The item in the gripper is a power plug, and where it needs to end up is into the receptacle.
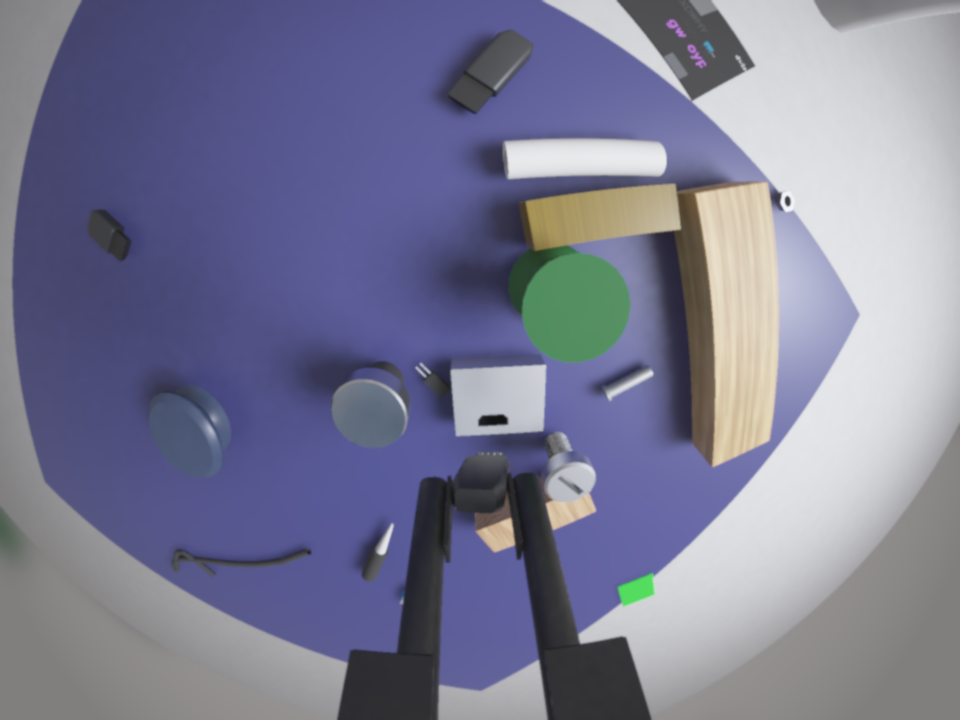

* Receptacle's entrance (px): (493, 420)
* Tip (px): (490, 459)
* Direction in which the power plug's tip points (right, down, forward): [0.14, -0.07, 0.99]
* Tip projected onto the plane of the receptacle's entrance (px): (486, 420)
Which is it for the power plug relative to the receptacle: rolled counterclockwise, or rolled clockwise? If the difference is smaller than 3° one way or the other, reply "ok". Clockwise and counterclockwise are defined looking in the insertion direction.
ok
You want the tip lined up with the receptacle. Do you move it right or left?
Right
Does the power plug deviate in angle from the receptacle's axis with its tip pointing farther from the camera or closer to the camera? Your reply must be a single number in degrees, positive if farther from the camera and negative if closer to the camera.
20
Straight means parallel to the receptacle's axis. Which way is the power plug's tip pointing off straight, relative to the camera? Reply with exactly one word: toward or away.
away
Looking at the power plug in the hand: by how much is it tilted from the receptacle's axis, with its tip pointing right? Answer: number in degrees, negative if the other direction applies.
8
